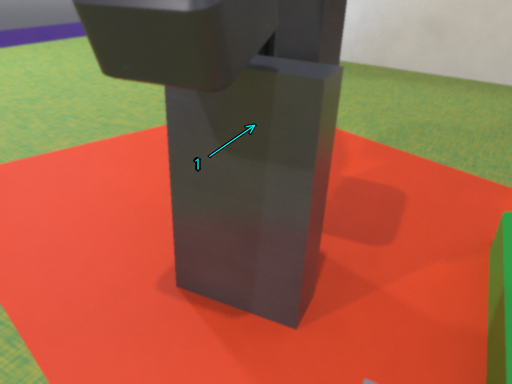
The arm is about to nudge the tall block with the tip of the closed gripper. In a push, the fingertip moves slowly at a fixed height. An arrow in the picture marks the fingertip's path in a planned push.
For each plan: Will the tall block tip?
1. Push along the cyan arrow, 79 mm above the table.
Yes
